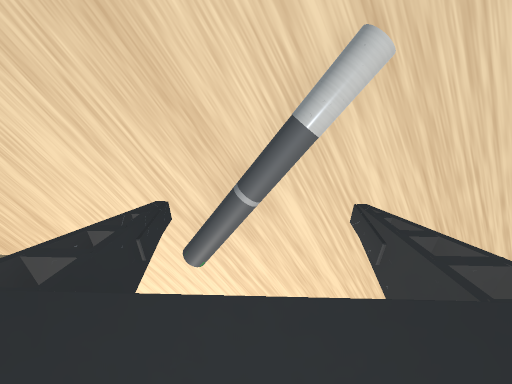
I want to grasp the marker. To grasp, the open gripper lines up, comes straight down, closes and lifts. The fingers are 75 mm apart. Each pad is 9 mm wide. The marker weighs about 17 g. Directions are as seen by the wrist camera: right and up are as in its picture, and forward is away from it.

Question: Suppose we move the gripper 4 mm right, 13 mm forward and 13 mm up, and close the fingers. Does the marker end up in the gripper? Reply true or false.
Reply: false

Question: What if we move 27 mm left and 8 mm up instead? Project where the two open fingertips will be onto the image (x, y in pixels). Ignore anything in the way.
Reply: (105, 191) and (285, 193)
